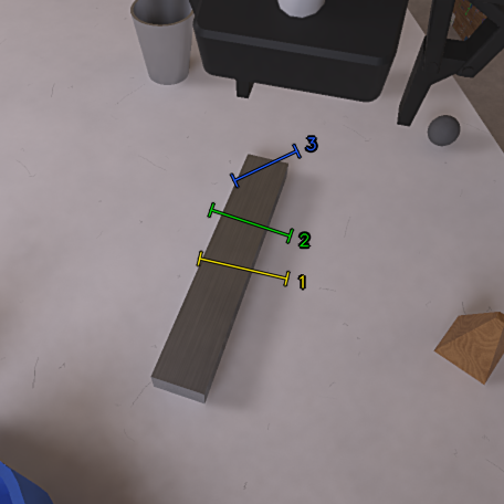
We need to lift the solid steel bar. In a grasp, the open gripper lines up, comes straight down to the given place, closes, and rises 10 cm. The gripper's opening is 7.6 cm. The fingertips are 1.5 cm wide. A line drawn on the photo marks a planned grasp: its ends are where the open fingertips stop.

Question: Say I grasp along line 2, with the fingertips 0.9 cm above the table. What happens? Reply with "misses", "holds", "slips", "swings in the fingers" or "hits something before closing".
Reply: swings in the fingers
